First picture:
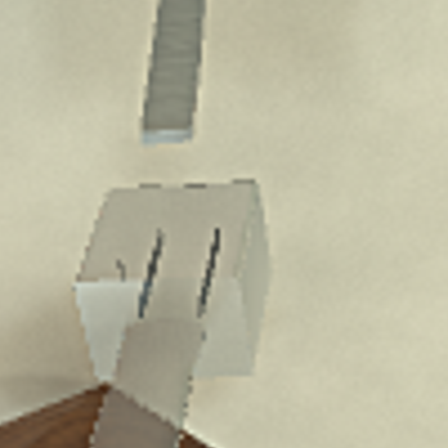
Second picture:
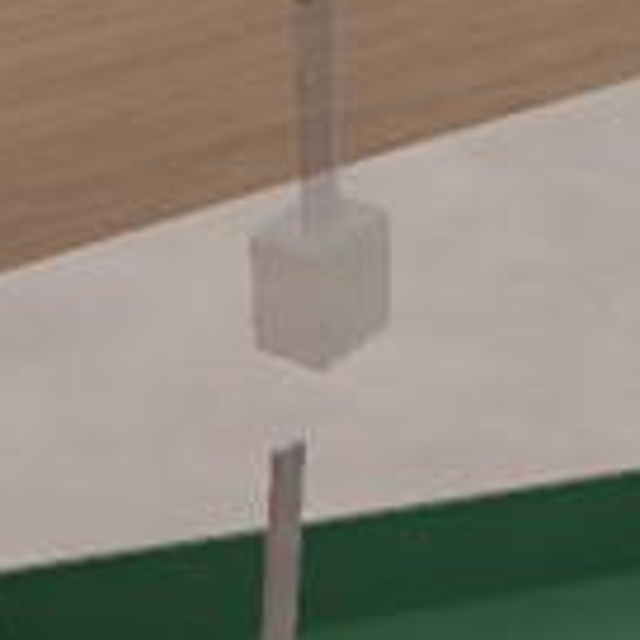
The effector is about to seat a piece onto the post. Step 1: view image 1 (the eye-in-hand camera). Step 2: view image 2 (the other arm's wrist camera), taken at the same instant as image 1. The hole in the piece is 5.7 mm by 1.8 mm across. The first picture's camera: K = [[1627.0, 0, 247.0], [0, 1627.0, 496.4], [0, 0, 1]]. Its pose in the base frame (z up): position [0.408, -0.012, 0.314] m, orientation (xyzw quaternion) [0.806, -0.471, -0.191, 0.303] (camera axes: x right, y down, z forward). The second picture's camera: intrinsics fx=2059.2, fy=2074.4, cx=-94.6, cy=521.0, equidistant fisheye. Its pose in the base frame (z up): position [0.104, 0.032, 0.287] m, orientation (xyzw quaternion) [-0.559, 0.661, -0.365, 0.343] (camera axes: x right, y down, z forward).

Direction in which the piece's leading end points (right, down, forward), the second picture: [0.12, 0.82, 0.56]
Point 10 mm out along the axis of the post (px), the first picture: (160, 187)
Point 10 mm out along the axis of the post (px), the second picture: (291, 374)
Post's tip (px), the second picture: (288, 445)
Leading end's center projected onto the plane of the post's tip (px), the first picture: (197, 154)
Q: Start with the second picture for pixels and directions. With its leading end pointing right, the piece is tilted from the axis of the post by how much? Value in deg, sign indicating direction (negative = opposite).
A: 3
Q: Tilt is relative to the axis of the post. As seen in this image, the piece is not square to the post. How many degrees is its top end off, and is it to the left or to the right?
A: 3 degrees, to the left
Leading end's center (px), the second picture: (322, 336)
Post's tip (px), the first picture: (166, 137)
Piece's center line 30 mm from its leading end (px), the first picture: (138, 429)
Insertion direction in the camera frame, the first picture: [0.02, -0.67, 0.74]
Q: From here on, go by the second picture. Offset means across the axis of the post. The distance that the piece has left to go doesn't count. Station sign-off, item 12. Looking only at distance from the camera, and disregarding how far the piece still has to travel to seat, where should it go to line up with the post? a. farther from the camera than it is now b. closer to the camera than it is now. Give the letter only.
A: b
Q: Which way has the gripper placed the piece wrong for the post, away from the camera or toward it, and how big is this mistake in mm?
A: Away from the camera, 1.0 mm.
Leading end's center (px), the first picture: (190, 232)
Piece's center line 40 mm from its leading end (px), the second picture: (315, 37)
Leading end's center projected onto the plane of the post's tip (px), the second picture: (316, 442)
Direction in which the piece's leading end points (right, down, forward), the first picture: [0.12, -0.68, 0.73]
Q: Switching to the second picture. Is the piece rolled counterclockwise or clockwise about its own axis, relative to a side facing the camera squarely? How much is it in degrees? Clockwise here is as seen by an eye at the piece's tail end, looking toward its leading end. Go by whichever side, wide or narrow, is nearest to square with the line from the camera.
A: Clockwise, 36°
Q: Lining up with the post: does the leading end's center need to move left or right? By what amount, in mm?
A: Left, 3.6 mm
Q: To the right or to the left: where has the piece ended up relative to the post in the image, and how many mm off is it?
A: To the right, 3.6 mm
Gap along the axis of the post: 15.1 mm
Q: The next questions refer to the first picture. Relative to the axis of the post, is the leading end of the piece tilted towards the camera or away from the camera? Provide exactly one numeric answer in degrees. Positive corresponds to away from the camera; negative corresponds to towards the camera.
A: -2
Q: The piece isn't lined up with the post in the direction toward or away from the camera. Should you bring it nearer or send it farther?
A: Nearer
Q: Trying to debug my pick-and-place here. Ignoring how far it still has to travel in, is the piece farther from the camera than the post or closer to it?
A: Farther
